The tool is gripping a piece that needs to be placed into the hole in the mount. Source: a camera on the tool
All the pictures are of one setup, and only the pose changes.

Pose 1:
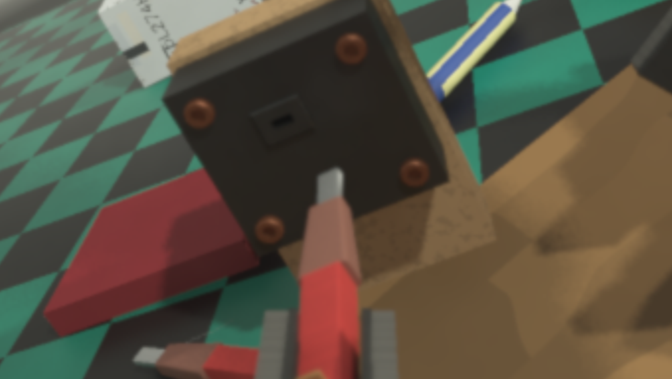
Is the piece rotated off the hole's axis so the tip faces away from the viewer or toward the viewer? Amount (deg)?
Toward, 4°

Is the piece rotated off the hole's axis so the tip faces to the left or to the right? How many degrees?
Left, 2°

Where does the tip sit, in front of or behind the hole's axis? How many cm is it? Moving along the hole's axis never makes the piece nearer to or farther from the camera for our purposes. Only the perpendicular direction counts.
Behind, 0.41 cm

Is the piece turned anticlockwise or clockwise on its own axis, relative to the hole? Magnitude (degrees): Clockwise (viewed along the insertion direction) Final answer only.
Anticlockwise, 2°

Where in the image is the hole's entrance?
[282, 121]

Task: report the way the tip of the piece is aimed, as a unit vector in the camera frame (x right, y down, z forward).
[-0.03, -0.44, 0.90]

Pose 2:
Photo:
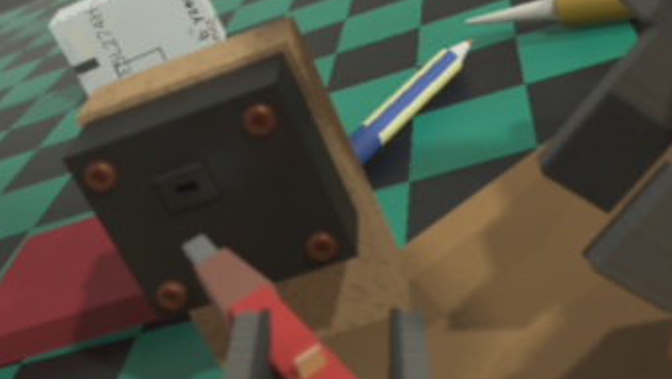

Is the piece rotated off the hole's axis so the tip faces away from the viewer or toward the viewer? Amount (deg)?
Away, 21°

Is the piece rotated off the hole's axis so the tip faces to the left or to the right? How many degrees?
Left, 24°

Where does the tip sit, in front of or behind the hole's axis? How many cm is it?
Behind, 0.51 cm

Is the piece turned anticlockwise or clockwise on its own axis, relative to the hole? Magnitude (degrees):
Clockwise, 5°

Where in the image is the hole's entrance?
[186, 188]

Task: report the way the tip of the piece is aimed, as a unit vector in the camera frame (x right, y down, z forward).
[-0.50, -0.16, 0.85]
